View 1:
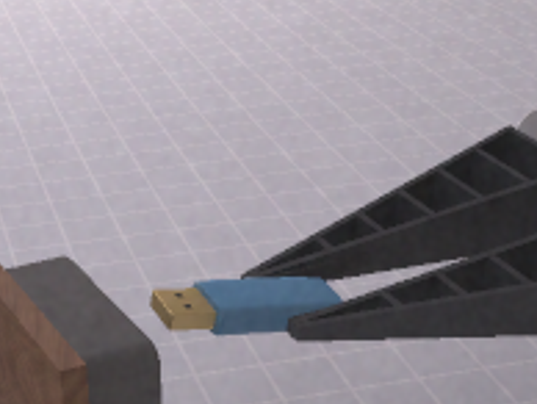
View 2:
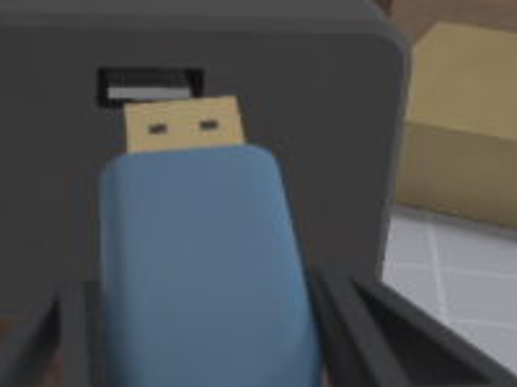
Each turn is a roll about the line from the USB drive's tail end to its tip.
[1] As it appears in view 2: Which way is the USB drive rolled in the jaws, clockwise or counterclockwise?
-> counterclockwise
